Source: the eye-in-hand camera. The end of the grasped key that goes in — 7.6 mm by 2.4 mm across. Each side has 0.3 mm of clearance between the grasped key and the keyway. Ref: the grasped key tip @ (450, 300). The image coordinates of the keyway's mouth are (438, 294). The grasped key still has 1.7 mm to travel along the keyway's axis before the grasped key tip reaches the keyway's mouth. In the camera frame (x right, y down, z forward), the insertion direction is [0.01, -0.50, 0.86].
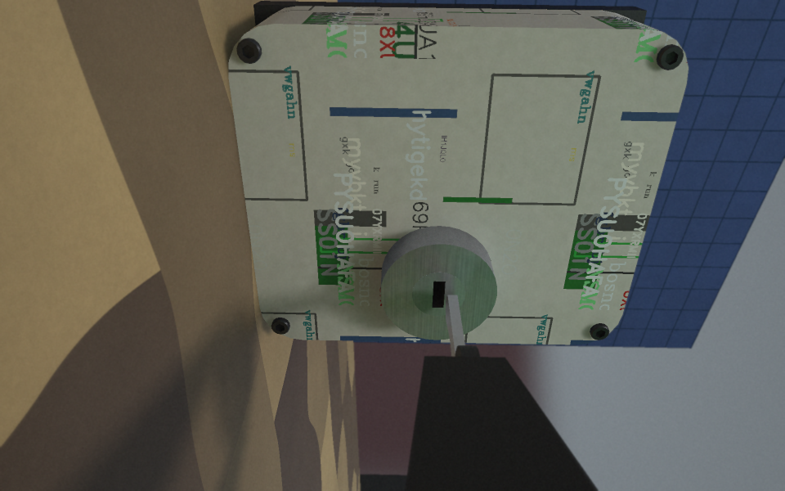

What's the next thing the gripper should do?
Shift the grasped key 2.8 mm left and 1.0 mm toward the camera. Then push it straight in.

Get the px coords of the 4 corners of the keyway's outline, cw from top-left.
(433, 281), (445, 281), (443, 307), (432, 307)

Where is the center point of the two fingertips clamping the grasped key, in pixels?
(457, 427)

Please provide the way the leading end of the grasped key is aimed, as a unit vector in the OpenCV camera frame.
[0.01, -0.49, 0.87]

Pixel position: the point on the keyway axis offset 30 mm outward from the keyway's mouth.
(447, 378)

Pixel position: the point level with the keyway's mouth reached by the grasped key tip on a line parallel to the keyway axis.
(450, 296)

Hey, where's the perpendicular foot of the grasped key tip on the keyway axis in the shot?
(439, 298)
